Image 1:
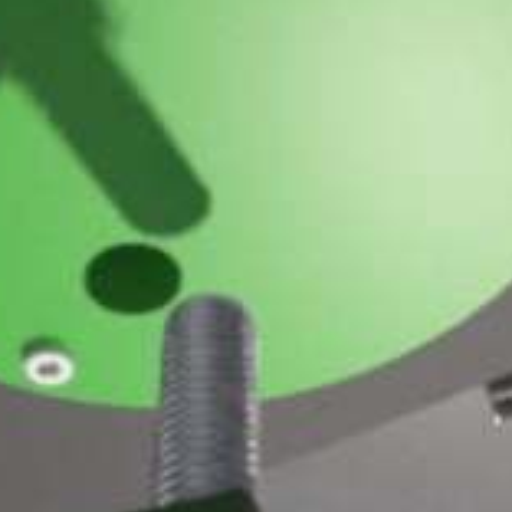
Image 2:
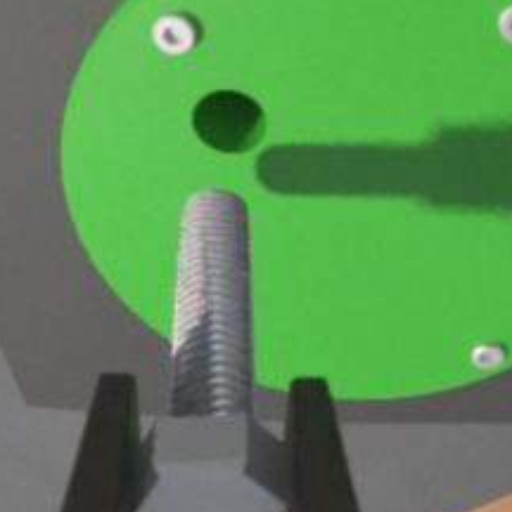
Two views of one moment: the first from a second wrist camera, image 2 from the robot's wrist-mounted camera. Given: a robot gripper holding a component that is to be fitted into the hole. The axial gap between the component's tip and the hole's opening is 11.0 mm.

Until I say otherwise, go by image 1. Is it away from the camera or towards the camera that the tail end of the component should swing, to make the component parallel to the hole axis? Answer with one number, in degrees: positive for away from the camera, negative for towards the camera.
7.5
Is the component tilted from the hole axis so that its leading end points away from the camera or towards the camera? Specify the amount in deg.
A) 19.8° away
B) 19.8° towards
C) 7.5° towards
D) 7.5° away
D
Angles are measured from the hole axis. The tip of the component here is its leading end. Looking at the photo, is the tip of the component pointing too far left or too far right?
It's pointing too far right.
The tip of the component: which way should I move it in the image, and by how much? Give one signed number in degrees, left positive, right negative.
4.0°
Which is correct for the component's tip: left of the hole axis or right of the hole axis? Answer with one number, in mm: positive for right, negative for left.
8.2
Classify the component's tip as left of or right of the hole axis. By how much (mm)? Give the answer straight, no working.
8.2 mm right
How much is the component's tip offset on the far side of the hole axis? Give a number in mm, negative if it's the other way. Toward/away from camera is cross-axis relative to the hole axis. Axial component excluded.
-3.0
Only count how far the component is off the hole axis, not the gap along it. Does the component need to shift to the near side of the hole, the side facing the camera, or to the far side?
far
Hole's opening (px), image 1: (132, 280)
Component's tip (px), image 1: (210, 328)
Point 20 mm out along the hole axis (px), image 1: (134, 416)
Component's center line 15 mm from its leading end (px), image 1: (207, 427)
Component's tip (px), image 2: (216, 213)
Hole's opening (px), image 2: (229, 122)
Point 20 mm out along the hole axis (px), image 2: (206, 204)
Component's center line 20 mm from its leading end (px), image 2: (214, 311)
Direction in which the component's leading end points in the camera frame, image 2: [0.01, -0.59, 0.80]
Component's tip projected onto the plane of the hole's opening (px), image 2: (227, 169)
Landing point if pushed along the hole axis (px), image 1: (204, 257)
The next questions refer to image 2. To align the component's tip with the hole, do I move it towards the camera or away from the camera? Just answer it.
Towards
